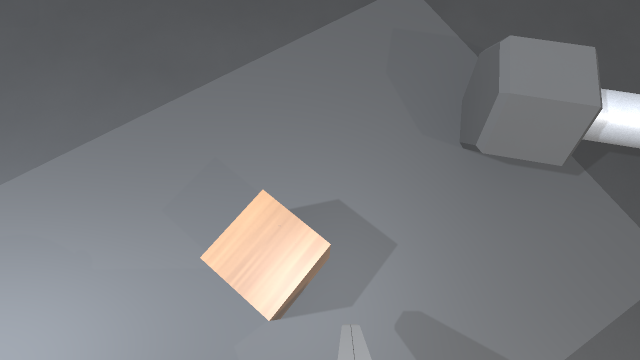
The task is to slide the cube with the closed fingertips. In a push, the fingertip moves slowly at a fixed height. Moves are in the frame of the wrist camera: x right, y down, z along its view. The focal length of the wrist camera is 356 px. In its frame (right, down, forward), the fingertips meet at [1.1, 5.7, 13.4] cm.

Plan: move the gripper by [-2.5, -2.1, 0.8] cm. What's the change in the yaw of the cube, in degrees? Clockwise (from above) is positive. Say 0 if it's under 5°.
0

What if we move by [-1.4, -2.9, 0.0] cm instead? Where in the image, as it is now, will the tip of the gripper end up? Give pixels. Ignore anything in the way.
[311, 254]

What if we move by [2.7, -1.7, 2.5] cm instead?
[405, 268]
